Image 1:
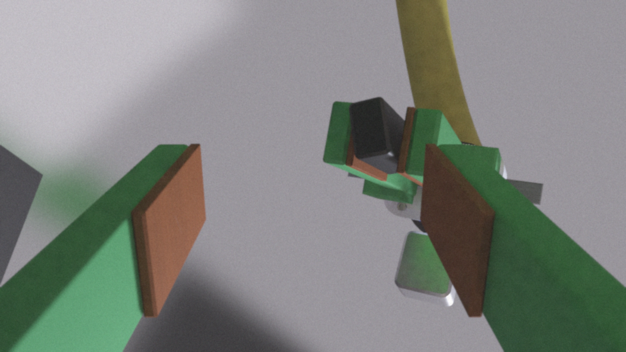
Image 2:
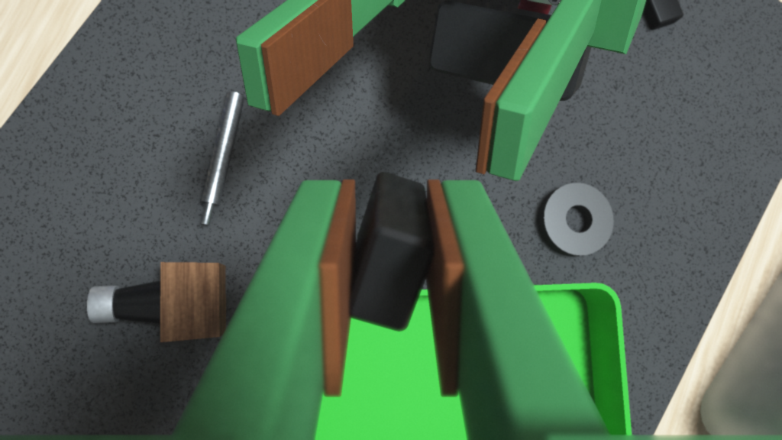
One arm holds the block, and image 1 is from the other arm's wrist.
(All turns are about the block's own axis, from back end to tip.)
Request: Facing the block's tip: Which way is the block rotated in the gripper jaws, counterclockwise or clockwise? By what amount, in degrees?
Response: Counterclockwise, 18°
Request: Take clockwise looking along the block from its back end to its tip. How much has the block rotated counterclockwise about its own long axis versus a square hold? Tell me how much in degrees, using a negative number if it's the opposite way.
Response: -18
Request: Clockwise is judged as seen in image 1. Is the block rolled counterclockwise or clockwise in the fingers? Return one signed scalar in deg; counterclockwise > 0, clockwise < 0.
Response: 18
